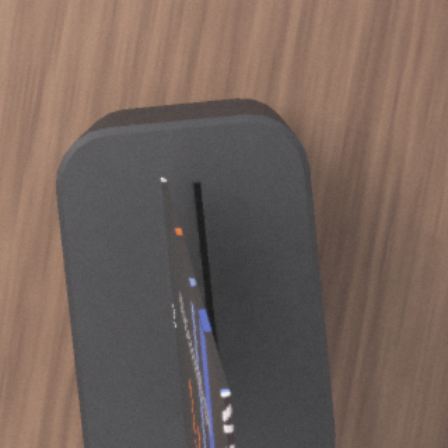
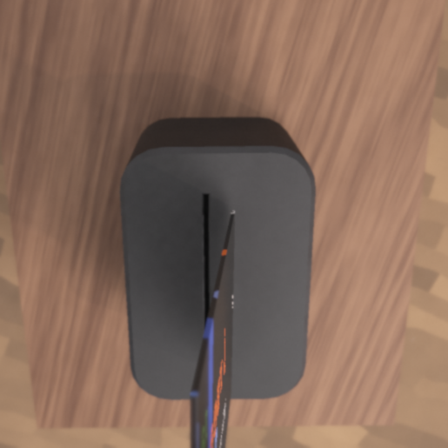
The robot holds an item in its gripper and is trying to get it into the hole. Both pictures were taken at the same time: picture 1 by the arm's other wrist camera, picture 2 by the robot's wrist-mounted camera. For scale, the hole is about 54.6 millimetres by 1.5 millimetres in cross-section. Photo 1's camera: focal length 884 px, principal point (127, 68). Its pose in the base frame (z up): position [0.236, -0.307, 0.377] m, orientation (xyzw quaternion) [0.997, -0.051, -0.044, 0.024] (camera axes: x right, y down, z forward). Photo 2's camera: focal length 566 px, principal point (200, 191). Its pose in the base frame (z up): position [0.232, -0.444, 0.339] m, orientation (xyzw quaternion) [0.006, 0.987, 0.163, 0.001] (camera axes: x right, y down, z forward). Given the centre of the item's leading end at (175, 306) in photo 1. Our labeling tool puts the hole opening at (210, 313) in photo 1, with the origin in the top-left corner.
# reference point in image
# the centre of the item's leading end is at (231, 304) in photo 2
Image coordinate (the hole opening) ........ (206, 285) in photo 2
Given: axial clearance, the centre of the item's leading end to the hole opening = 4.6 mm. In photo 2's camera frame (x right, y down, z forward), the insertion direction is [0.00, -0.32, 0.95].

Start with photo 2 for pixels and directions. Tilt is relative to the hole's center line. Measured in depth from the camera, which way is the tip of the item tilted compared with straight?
Away from the camera
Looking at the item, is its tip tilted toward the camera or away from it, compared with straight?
away
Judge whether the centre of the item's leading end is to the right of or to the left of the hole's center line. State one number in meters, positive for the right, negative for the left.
+0.0066
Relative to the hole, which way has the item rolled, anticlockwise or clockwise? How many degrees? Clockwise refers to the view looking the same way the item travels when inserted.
Clockwise, 1°
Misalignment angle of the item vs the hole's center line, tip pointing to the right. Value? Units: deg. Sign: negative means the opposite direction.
+6
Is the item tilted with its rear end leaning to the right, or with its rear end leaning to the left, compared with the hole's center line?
Left
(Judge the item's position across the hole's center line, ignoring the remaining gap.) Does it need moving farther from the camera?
No.
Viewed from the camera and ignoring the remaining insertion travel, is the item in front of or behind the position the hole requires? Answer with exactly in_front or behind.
behind
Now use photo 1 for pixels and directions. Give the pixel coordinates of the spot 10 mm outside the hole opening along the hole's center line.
(210, 329)
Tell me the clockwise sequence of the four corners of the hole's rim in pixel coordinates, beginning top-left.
(193, 187), (201, 187), (226, 437), (219, 437)
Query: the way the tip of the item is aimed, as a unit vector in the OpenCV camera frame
[-0.03, -0.14, 0.99]
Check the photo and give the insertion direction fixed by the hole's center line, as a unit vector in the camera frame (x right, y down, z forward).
[0.09, -0.05, 0.99]
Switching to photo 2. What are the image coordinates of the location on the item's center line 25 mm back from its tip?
(225, 348)
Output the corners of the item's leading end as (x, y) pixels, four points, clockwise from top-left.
(231, 215), (234, 215), (231, 386), (228, 386)
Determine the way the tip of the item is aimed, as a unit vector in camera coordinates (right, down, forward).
[0.11, -0.23, 0.97]
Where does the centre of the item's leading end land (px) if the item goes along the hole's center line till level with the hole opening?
(230, 296)
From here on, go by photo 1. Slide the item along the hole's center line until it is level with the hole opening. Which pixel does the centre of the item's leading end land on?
(175, 299)
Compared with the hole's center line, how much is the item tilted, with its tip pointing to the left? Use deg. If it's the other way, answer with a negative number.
+7
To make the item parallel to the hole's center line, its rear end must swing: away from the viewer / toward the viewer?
Toward
